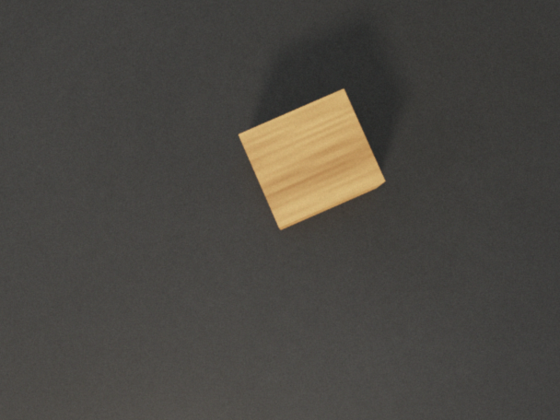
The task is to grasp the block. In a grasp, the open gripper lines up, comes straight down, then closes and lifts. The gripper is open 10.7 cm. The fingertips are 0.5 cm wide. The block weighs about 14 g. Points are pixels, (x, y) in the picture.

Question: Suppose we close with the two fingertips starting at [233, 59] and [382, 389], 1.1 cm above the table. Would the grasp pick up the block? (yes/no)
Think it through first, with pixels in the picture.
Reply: Way in: clear.
The fingers overlap it by 1.4 cm from their tips.
Width at the pads: 2.9 cm
Once gripped, the pads press on it about 10° from head-on.
Weight: about 14 g
Center of mass: [310, 162], 0.8 cm horizontally from the middle of where it's gripped
The pads can hold that.
Answer: yes
